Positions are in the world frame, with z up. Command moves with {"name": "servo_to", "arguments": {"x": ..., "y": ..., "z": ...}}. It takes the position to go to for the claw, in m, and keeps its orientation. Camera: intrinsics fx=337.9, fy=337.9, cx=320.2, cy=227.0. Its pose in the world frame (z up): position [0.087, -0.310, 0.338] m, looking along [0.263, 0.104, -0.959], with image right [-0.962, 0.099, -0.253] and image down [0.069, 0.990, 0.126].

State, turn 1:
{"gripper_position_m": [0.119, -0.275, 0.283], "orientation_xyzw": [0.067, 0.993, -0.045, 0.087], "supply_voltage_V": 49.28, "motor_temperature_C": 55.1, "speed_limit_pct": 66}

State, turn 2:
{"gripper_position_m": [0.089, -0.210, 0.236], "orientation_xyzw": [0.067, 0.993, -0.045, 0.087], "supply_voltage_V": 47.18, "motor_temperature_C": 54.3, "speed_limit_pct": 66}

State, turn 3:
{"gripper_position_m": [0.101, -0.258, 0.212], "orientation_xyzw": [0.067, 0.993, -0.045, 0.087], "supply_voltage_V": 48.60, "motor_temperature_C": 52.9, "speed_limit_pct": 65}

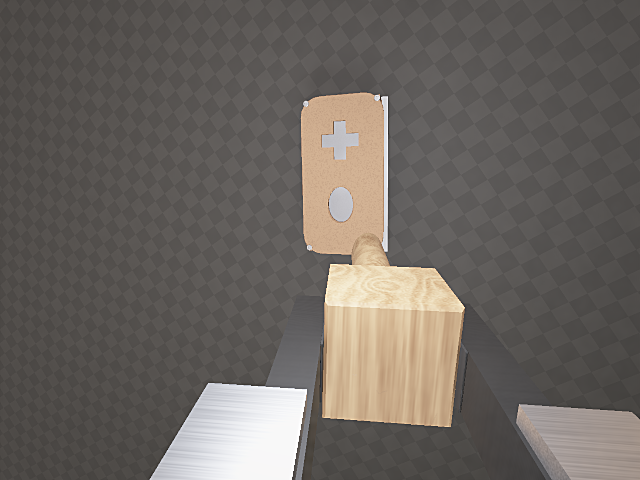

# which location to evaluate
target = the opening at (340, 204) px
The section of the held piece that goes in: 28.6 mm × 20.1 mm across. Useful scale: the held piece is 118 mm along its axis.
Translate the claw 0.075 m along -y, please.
{"name": "servo_to", "arguments": {"x": 0.101, "y": -0.333, "z": 0.212}}
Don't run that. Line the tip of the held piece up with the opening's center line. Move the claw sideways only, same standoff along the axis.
{"name": "servo_to", "arguments": {"x": 0.132, "y": -0.288, "z": 0.212}}
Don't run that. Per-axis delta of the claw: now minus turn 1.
[-0.018, 0.017, -0.071]
